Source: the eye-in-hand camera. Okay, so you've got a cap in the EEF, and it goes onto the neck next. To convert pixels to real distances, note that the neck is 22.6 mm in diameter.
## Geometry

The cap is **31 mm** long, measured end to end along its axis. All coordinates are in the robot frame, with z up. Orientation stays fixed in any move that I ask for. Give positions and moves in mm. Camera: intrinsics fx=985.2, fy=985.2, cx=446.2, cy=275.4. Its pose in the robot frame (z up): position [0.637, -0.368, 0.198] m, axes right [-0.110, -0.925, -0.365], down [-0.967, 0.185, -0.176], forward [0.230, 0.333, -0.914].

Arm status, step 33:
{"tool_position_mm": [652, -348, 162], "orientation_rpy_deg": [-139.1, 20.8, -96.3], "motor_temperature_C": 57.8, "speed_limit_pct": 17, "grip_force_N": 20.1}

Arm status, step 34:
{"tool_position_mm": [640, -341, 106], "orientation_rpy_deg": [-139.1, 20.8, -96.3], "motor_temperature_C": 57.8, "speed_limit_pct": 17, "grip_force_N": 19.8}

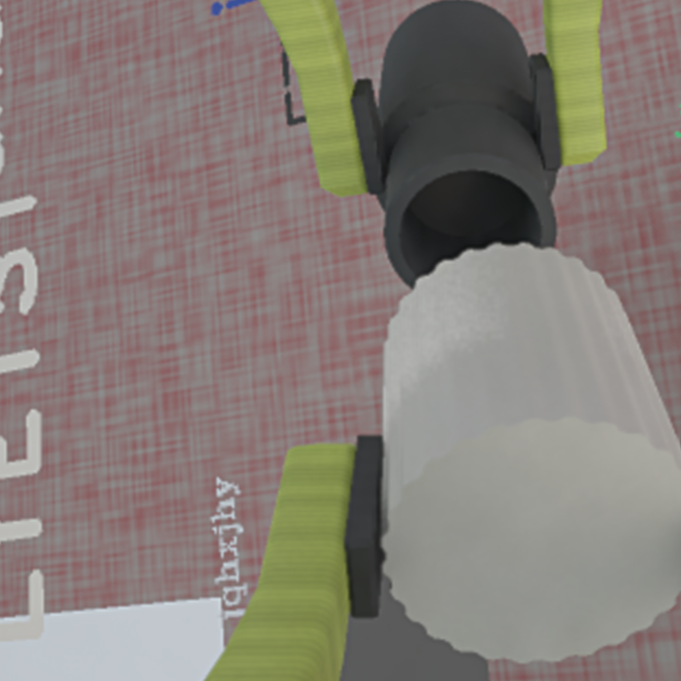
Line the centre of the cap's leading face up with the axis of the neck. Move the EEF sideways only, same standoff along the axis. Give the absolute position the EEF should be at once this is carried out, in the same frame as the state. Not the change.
[643, -339, 110]
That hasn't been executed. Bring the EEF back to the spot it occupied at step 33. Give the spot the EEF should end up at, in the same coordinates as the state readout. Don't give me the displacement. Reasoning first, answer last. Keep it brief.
Now at [640, -341, 106]
Move by [12, -7, 56]
x: 640 + 12 = 652
y: -341 - 7 = -348
z: 106 + 56 = 162
So: [652, -348, 162]
